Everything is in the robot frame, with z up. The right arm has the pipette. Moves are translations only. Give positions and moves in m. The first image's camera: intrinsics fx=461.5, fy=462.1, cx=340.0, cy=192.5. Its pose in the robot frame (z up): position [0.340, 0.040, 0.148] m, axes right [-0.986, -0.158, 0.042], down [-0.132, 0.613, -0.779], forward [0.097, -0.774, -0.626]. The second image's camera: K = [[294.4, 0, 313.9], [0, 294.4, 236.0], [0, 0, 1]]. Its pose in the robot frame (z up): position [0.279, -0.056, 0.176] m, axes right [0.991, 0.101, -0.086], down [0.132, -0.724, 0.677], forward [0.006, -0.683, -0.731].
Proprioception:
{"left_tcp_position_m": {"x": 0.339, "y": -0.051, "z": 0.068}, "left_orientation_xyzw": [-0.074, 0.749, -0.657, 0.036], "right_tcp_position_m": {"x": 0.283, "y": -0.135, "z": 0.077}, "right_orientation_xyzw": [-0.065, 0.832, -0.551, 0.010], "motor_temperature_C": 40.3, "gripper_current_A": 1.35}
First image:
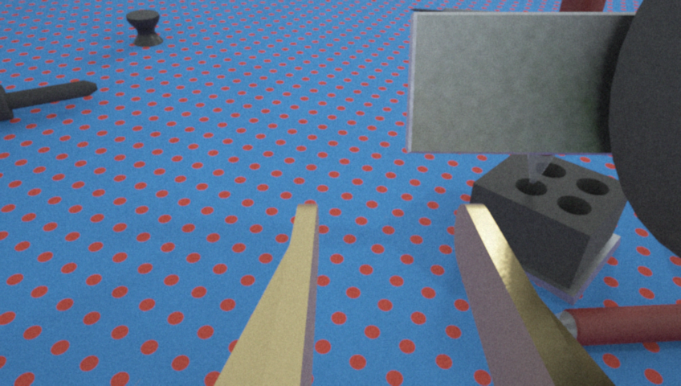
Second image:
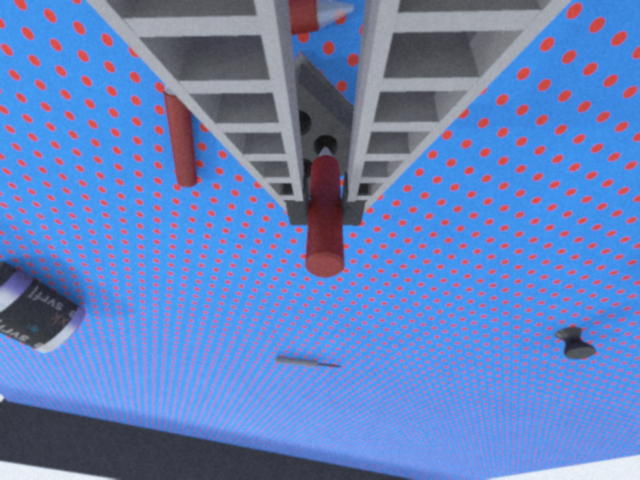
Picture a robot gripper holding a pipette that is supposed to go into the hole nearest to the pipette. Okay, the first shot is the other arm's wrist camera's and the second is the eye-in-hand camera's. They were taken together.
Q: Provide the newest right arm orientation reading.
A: [-0.065, 0.832, -0.551, 0.010]
